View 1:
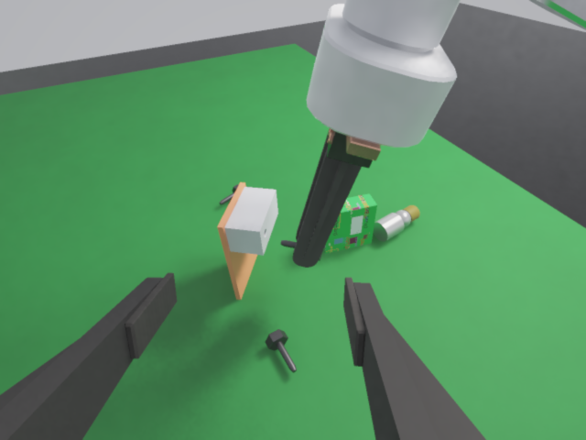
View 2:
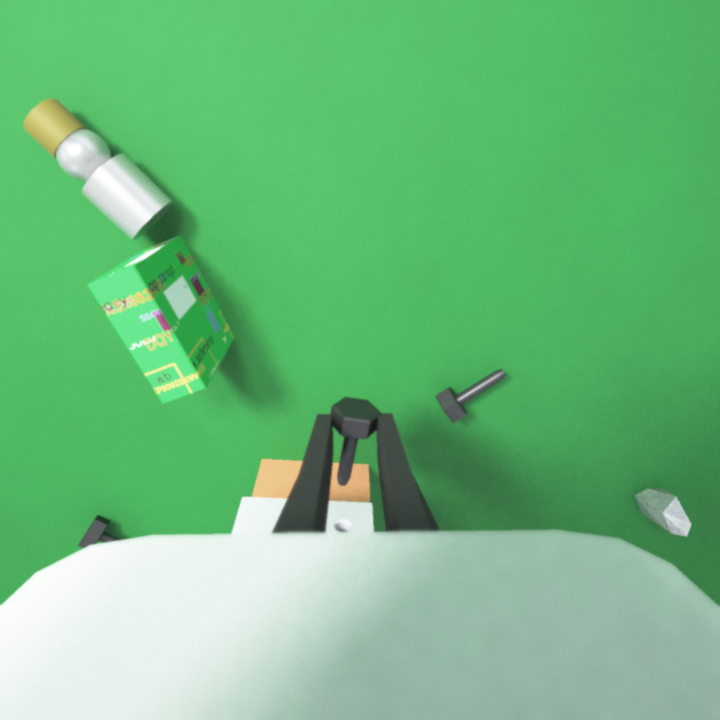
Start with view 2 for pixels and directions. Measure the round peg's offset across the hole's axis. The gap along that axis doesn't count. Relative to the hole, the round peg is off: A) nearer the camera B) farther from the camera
B
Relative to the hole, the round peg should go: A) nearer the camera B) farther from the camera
A
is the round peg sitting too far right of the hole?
no
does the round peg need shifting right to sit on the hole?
yes
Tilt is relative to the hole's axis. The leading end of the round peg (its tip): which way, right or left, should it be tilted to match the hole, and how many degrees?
Right, 6°
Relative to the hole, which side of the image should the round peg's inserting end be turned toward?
Right
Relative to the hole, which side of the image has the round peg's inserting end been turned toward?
Left
